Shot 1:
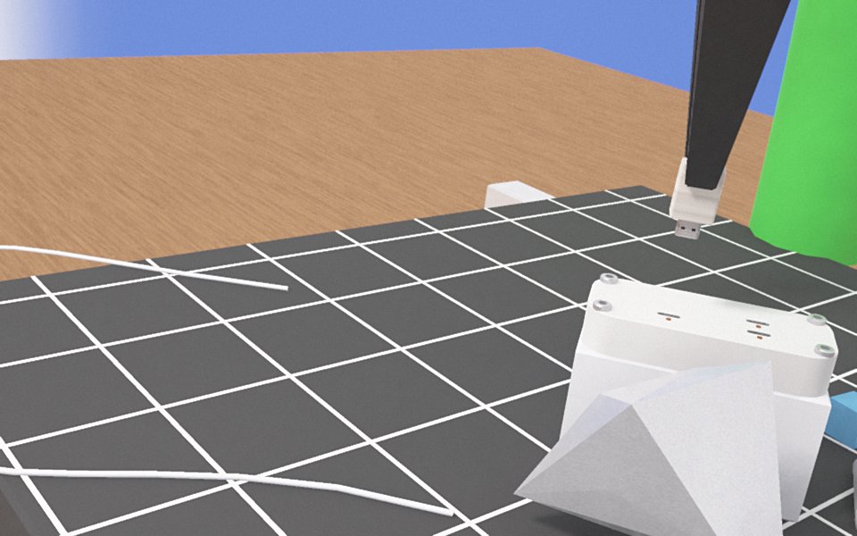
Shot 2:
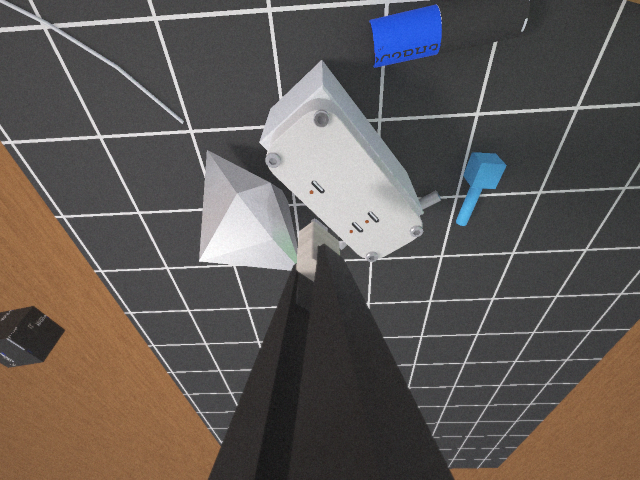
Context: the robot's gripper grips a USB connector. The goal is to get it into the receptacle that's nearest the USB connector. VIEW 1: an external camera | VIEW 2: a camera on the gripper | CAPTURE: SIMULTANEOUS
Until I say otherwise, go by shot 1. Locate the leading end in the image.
(686, 236)
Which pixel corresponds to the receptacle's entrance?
(668, 315)
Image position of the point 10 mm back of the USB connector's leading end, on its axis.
(692, 210)
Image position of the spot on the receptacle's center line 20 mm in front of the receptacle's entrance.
(680, 263)
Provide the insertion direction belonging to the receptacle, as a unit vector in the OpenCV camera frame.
[-0.11, 0.92, 0.37]
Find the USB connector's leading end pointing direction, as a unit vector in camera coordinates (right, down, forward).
[-0.13, 0.91, 0.40]
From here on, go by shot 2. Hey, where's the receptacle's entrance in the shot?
(318, 187)
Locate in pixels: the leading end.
(319, 224)
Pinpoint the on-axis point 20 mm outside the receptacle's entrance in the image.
(318, 211)
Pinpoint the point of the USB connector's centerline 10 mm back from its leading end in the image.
(319, 241)
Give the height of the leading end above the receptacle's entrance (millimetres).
30 mm
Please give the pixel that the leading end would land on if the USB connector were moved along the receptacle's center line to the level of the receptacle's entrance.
(319, 186)
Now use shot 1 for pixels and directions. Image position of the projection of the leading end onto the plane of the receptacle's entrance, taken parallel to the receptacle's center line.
(669, 314)
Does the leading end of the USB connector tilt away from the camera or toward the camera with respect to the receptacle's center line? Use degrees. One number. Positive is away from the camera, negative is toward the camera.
2
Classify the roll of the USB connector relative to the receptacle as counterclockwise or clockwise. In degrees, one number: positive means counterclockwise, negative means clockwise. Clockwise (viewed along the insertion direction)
3
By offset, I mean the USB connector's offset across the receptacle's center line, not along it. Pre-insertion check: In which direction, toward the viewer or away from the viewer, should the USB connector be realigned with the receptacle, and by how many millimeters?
Toward the viewer, 1 mm
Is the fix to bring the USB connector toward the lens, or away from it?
Toward the lens, 1 mm.
